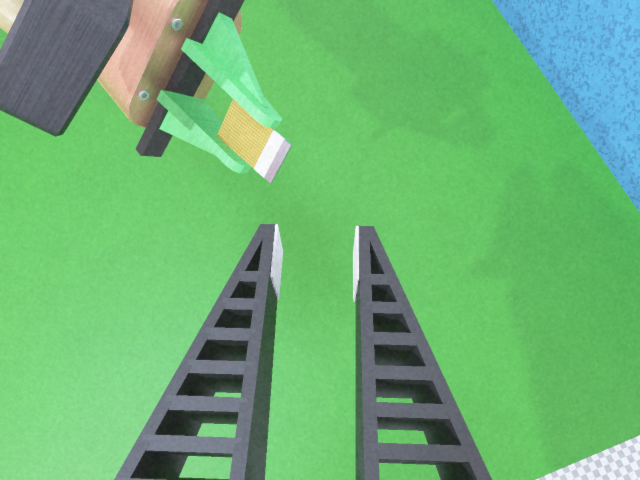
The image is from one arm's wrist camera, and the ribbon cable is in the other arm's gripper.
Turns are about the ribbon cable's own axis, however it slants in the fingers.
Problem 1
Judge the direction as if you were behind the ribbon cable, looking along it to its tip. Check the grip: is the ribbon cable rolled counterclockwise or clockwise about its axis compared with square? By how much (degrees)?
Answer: clockwise, 3.9°
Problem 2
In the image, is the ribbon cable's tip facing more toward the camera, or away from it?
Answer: toward
